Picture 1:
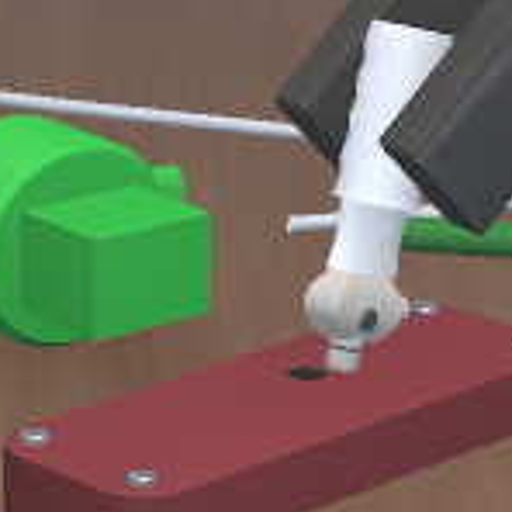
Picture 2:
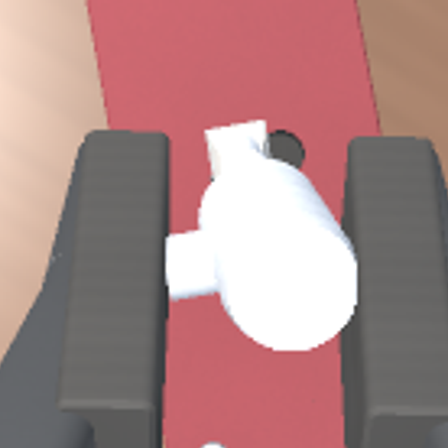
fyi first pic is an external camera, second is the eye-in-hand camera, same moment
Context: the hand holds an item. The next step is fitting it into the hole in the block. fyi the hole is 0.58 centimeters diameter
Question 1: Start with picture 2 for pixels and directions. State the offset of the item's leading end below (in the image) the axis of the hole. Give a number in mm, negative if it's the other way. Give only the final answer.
2
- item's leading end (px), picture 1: (340, 369)
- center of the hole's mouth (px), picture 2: (281, 153)
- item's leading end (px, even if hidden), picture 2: (236, 169)
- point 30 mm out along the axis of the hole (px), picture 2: (292, 126)
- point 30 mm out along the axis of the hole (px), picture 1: (312, 183)
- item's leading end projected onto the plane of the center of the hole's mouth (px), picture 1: (339, 381)

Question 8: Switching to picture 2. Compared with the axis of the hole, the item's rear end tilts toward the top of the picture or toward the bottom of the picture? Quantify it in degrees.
17° down

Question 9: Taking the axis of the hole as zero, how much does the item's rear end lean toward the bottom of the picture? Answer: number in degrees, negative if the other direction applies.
17
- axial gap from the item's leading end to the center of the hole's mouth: 2 mm
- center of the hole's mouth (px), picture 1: (306, 373)

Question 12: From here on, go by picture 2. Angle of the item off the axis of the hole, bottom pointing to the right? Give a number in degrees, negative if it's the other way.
-5

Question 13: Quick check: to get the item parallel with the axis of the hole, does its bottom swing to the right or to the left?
right
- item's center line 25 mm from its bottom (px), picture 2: (260, 218)
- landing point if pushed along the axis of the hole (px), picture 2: (236, 171)

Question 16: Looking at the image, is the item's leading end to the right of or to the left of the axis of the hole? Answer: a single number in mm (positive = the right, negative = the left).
-5
